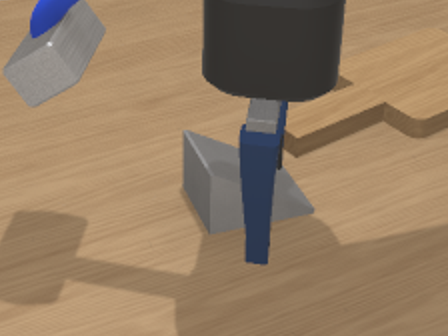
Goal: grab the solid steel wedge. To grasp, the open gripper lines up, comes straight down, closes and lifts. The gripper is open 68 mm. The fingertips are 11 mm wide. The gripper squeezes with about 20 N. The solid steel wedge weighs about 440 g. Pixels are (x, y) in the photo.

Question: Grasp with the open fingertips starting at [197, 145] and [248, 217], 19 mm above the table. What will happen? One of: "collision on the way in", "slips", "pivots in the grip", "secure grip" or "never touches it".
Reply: secure grip
